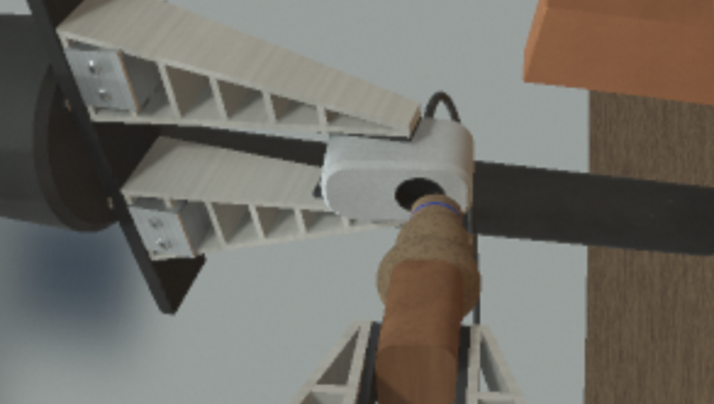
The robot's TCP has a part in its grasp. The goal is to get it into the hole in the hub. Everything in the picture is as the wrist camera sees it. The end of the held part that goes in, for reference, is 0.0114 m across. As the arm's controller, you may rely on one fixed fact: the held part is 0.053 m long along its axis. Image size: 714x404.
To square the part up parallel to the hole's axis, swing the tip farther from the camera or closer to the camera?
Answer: closer
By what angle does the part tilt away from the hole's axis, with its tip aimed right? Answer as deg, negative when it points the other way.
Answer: +2
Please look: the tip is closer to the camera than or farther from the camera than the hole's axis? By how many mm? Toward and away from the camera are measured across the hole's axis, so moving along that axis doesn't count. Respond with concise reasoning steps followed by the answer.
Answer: Tip at (437, 215), hole at (420, 196)
Gap along the axis ≈ 10.9 mm
Pushed straight in, it lands at (439, 180)
Its miss has a component of 17.4 px closer to the camera
Scale that way ≈ 3.18 px/mm
Offset = 17.4 / 3.18 = 5.5 mm
Answer: closer, 5.5 mm
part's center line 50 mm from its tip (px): (417, 374)
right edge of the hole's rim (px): (445, 197)
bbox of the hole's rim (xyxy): [394, 177, 445, 213]
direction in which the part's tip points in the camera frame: [0.03, -0.54, 0.84]
